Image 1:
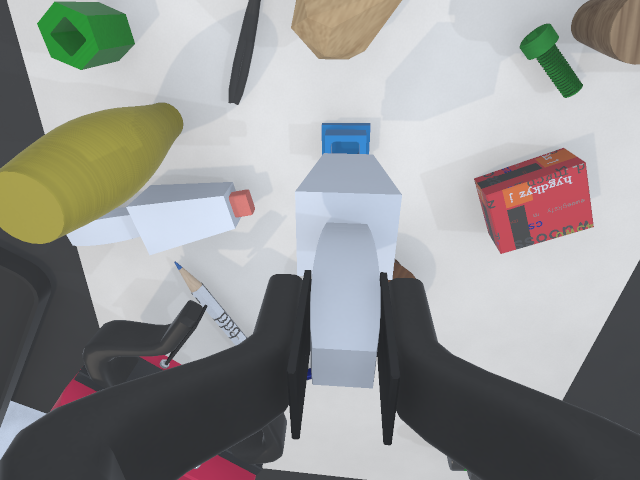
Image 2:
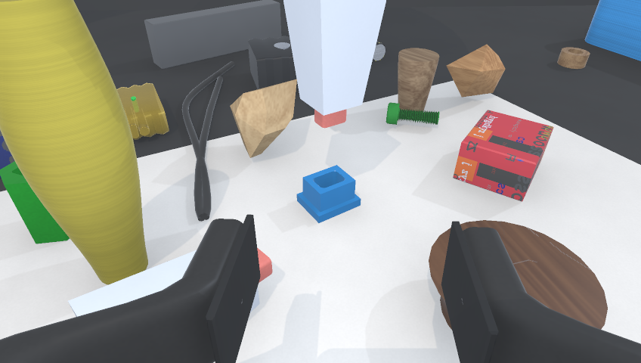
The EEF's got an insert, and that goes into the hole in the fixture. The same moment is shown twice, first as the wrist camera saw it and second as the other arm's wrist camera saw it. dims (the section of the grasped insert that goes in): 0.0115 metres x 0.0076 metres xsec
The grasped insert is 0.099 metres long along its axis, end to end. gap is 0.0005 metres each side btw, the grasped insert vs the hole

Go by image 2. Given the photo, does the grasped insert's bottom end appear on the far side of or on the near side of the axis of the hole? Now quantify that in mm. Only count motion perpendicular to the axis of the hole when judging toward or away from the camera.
far side, 2.3 mm

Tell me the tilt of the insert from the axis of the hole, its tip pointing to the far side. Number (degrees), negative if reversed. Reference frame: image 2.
0

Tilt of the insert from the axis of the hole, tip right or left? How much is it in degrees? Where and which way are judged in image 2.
0°

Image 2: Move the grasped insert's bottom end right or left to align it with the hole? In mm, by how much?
right, 0.1 mm

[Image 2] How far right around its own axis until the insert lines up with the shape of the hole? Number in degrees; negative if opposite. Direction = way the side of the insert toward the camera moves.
1
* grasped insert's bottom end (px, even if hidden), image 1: [347, 168]
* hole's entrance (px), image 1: [345, 151]
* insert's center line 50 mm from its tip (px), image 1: [346, 231]
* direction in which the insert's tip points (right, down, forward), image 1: [0.08, -0.49, 0.87]
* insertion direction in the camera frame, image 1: [0.08, -0.50, 0.86]
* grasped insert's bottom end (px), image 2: [330, 121]
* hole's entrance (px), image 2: [329, 178]
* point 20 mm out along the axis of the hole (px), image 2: [330, 138]
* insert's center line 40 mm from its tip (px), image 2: [332, 16]
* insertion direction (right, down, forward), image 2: [-0.01, 0.81, 0.59]
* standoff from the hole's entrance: 26.4 mm
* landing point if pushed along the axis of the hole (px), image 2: [328, 175]
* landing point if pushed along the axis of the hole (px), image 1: [348, 147]

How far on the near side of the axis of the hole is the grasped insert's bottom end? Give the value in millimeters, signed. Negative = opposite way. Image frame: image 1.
2.0
